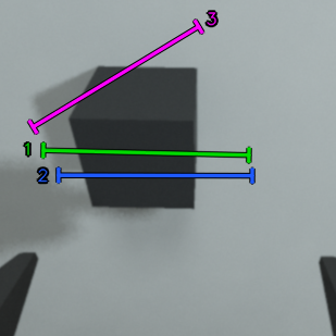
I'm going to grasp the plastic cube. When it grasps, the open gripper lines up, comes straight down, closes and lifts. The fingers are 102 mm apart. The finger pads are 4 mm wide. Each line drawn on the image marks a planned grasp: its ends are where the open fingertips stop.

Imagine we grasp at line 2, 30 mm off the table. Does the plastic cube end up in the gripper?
Yes.
